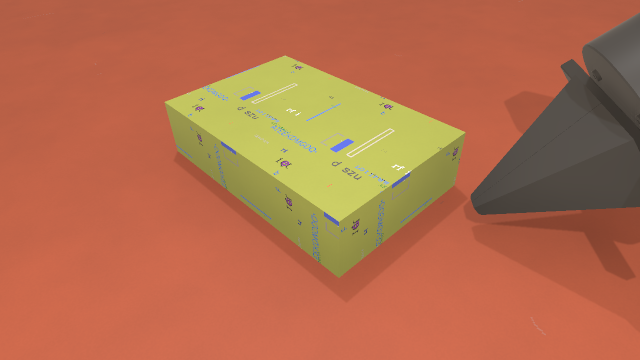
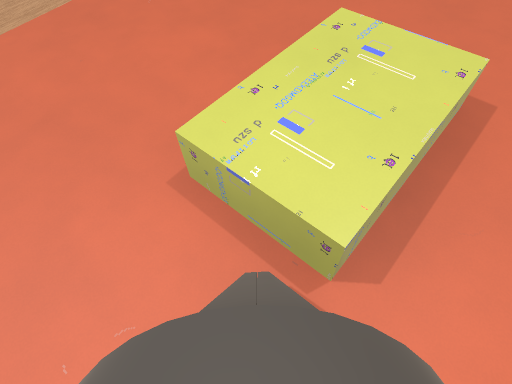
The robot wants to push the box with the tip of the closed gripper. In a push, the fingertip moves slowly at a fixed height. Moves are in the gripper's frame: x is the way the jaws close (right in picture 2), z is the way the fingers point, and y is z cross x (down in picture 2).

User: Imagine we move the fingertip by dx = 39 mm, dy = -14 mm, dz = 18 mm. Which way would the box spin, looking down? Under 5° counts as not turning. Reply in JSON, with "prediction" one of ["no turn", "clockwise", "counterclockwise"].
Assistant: {"prediction": "counterclockwise"}

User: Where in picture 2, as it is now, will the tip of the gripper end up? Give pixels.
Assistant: (349, 218)

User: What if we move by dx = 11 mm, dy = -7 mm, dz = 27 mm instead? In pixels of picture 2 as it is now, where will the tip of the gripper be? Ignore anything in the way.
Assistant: (281, 228)

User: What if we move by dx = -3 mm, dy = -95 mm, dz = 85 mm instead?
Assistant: (241, 33)
